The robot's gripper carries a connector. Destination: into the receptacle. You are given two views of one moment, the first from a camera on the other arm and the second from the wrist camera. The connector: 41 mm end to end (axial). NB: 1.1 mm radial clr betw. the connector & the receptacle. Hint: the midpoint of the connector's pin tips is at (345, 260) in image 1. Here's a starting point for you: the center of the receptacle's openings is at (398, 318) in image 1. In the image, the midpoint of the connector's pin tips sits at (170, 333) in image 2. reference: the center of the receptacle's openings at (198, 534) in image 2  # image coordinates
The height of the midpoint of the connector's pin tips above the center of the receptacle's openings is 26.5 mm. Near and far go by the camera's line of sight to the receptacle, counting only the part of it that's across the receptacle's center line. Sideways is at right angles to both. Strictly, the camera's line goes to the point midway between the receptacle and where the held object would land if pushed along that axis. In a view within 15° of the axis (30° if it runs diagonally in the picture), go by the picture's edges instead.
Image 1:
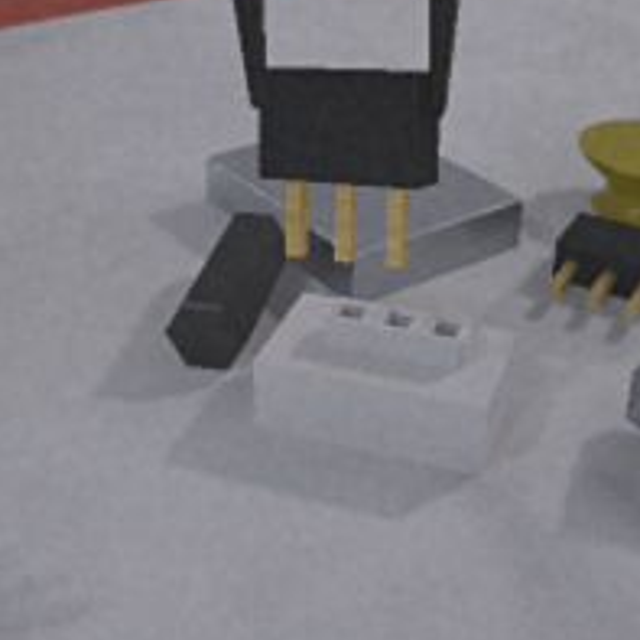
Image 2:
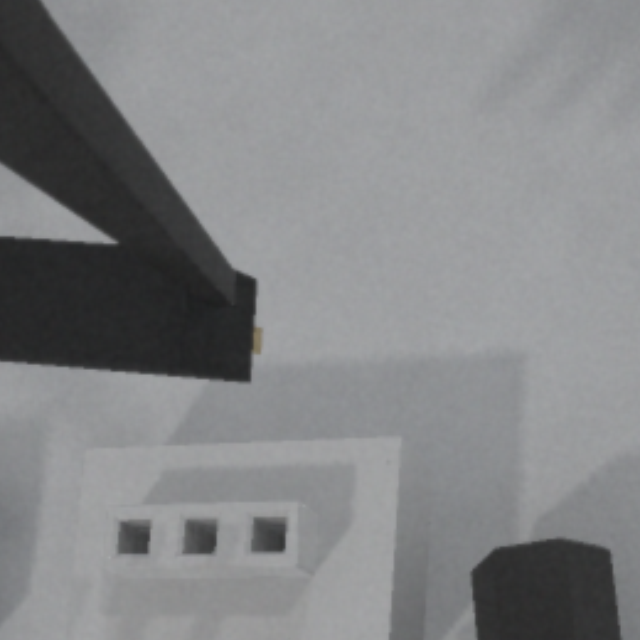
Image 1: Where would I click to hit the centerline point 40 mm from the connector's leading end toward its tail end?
(348, 74)
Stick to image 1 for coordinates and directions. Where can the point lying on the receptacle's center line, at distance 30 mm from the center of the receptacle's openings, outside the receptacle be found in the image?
(402, 206)
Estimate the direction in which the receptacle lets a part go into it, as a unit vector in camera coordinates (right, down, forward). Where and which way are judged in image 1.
[0.05, 0.86, 0.51]
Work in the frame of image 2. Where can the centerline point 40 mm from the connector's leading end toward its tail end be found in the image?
(33, 299)
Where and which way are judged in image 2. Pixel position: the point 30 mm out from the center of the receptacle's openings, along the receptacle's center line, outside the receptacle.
(103, 480)
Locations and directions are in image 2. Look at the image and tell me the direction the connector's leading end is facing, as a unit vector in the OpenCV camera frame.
[0.18, -0.13, 0.97]
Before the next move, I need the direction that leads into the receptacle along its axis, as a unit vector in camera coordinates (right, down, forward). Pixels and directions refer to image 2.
[0.27, 0.18, 0.95]
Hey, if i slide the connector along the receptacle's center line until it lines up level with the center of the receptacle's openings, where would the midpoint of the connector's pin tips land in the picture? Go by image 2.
(245, 399)
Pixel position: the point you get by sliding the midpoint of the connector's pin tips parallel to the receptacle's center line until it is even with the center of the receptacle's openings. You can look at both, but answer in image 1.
(343, 362)
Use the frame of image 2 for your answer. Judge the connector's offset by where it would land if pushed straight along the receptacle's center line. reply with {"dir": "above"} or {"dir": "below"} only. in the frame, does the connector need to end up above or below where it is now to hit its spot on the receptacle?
{"dir": "below"}
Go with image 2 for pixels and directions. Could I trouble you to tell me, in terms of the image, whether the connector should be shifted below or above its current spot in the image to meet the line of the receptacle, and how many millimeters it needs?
Below, 22.4 mm
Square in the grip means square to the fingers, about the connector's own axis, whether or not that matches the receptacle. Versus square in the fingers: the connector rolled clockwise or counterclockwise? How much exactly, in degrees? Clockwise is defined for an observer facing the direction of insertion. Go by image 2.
clockwise, 6°
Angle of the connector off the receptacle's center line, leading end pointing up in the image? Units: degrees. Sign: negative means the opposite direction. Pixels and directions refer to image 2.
+12
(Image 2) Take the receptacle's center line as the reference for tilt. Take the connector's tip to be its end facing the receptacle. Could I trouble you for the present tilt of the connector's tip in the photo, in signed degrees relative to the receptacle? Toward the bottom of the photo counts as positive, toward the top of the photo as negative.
-12°
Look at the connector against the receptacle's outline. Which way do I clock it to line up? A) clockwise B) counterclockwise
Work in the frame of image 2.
B
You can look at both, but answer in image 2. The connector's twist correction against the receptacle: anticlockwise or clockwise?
The twist correction is anticlockwise.
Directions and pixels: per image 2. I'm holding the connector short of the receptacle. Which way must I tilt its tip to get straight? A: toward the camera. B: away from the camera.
A
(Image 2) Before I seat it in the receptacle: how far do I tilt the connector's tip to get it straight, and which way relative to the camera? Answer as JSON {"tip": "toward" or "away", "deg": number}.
{"tip": "toward", "deg": 14}
